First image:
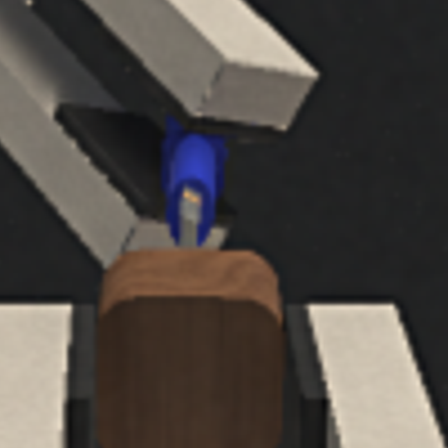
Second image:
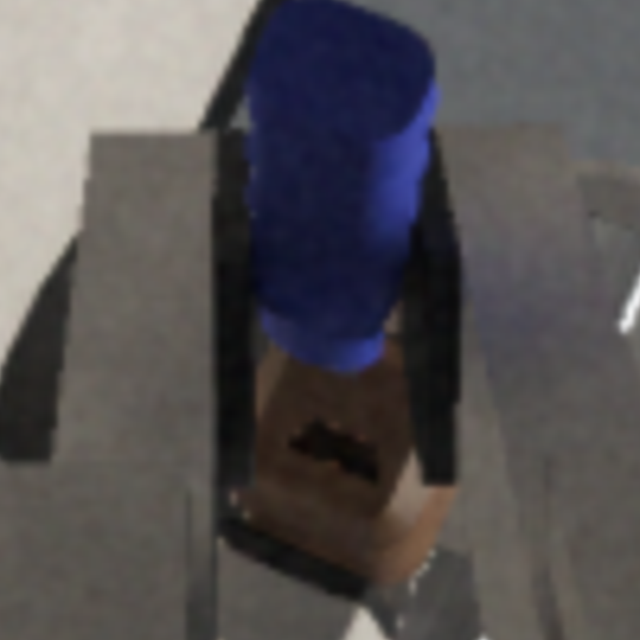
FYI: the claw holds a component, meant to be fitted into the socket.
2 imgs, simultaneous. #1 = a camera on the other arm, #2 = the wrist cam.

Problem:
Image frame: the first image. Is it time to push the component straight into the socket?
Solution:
Not yet. Swing the component's back end 7.1° away from the camera, pivoting on its leading end. Turn it 2.3° clockwise, as seen from its back end. Move the component 1.7 mm left. Then slide it straight in.
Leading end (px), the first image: (188, 241)
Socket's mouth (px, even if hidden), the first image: (171, 318)
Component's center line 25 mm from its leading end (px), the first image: (194, 155)
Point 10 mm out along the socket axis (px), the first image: (172, 285)
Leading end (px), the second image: (318, 352)
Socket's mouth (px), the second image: (338, 448)
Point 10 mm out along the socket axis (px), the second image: (326, 419)
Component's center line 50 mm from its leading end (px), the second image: (336, 149)
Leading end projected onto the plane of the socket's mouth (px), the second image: (348, 430)
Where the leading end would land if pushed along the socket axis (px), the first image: (188, 316)
